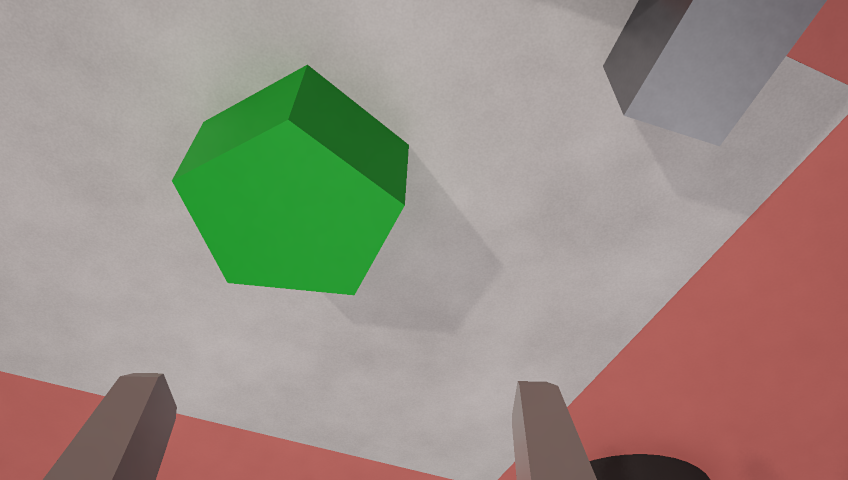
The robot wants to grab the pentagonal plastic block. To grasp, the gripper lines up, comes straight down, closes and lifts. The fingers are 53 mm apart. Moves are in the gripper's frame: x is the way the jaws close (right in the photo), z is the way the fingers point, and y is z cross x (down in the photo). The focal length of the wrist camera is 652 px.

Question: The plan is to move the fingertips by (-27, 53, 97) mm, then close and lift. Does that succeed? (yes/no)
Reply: yes

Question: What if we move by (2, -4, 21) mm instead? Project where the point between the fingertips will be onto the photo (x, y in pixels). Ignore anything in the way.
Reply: (367, 281)

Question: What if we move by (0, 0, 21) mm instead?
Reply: (355, 298)

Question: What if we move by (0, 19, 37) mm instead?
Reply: (368, 304)

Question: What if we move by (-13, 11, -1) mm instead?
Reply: (264, 439)

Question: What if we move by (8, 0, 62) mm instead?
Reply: (410, 168)

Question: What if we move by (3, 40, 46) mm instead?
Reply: (389, 337)

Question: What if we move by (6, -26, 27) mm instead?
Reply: (388, 159)
